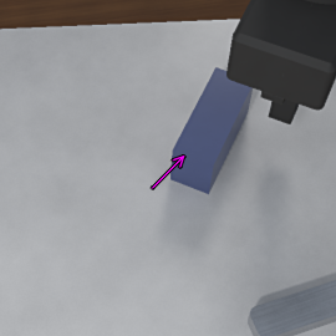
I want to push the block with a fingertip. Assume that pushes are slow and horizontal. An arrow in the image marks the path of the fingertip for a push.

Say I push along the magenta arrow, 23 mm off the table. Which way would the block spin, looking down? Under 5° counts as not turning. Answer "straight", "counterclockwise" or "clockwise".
straight
